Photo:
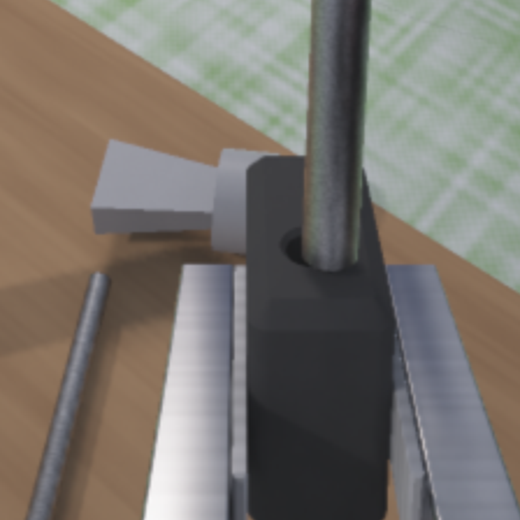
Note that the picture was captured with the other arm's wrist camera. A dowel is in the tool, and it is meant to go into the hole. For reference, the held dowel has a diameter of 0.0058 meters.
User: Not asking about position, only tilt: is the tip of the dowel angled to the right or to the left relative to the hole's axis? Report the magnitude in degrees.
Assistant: 1° left
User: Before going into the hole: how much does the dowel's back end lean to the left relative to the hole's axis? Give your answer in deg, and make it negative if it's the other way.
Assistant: -1
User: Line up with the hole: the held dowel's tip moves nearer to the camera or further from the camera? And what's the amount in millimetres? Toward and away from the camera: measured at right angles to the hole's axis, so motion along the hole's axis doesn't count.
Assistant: 2.8 mm further
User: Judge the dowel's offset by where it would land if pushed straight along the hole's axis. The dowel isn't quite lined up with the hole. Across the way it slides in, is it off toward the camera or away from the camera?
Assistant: toward
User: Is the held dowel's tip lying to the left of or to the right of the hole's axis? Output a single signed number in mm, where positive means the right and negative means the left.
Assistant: 1.6
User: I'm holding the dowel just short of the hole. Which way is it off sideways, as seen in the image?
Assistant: Right.
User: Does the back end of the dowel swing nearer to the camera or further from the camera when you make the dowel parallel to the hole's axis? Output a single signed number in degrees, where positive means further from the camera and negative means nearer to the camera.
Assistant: -1
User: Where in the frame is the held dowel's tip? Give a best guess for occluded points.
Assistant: (329, 261)
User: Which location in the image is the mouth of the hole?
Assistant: (314, 245)
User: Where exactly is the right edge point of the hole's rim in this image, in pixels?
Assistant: (343, 247)
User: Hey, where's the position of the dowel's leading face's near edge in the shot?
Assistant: (328, 273)
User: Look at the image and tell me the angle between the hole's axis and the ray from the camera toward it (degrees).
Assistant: 55
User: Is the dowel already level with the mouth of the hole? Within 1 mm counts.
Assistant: Yes
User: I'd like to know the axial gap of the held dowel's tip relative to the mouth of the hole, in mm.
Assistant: 0.2
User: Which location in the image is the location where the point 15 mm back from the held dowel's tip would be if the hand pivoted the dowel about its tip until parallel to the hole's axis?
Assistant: (332, 130)
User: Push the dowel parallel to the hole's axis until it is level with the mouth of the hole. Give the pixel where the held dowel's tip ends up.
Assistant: (328, 263)
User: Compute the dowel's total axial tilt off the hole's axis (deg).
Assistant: 1
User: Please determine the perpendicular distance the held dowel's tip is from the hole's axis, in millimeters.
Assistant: 3.2
